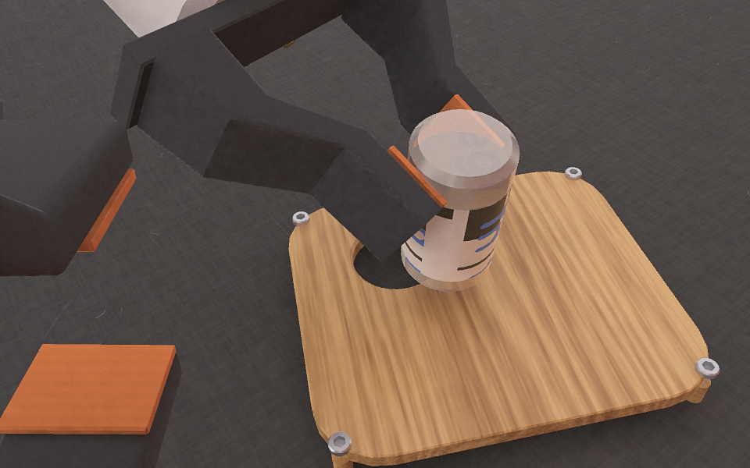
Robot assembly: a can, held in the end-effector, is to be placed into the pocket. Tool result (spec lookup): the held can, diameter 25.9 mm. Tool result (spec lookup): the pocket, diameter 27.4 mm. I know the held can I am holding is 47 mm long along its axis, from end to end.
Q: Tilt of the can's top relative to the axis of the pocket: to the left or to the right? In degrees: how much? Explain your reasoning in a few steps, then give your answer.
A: Bottom at [445, 257]
30 mm back along its center line: [456, 189]
If it were straight, that would be at [448, 176]
The difference has a component of 7.5 px to the right
At about 3.93 px/mm, that's 7.5 / 3.93 = 1.9 mm
Its top leans asin(1.9 / 30) = 4° that way, so its bottom points to the left
Answer: 4° right

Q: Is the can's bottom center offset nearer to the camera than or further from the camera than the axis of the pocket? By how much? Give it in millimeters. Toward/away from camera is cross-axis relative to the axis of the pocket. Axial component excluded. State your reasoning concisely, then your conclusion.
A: Bottom at [445, 257], pocket at [395, 254]
Gap along the axis ≈ 9.3 mm
Pushed straight in, it lands at [444, 278]
Its miss has a component of 24.0 px nearer to the camera
Scale that way ≈ 2.37 px/mm
Offset = 24.0 / 2.37 = 10.1 mm
Answer: 10.1 mm nearer

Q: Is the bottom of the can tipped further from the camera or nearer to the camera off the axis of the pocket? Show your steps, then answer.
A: Bottom at [445, 257]
30 mm back along its center line: [456, 189]
If it were straight, that would be at [448, 176]
The difference has a component of 12.1 px nearer to the camera
At about 2.48 px/mm, that's 12.1 / 2.48 = 4.9 mm
Its top leans asin(4.9 / 30) = 9° that way, so its bottom points further from the camera
Answer: Further

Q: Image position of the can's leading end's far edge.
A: [444, 227]

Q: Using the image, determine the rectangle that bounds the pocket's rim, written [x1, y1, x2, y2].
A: [352, 224, 439, 286]

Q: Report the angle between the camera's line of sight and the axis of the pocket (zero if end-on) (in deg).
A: 44

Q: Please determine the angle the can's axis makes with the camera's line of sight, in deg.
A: 35

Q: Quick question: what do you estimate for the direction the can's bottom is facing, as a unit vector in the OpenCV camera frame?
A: [-0.01, 0.60, 0.80]

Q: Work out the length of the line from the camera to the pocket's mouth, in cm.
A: 20.2 cm

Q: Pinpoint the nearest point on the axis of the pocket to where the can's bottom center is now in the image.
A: [395, 232]
